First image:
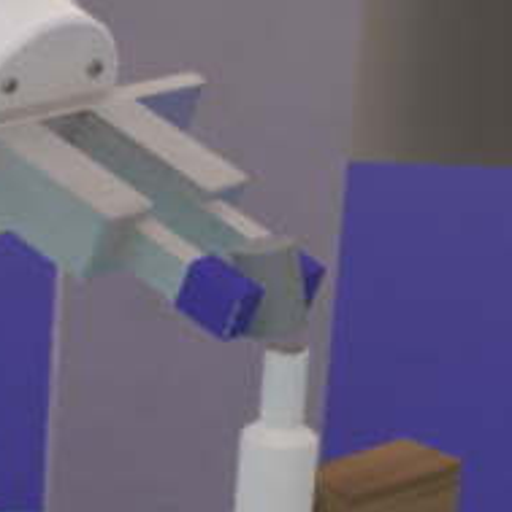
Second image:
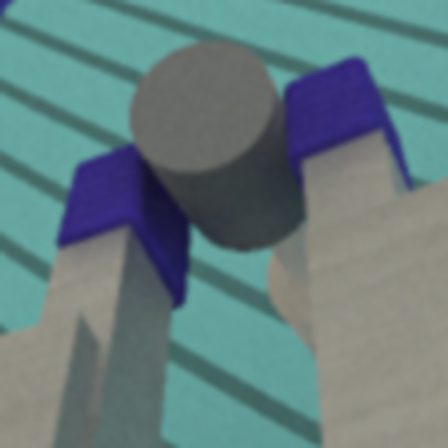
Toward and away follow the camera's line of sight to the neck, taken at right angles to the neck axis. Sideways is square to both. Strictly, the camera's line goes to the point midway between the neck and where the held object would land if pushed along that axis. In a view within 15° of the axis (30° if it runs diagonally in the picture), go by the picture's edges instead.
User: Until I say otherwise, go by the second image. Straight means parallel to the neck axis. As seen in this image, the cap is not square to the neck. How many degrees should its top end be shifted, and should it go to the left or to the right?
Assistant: 2 degrees, to the left
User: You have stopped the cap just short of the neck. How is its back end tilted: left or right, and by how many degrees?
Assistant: Right, 2°
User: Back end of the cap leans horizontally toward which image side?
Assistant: Right
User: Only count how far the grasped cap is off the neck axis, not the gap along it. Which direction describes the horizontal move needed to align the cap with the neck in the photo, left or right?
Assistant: Right
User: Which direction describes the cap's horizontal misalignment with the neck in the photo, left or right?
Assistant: Left
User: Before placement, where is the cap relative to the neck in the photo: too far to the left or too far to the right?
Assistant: It's too far to the left.
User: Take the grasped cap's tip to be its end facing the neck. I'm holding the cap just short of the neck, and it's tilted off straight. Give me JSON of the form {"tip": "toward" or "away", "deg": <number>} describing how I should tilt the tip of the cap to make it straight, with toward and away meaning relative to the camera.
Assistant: {"tip": "toward", "deg": 12}
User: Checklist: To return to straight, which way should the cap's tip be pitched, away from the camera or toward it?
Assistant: The tip should be pitched 12° toward the camera.
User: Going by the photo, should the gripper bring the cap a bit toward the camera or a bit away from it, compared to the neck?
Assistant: A bit away from the camera, 4.2 mm.
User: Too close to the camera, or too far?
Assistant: Too close.
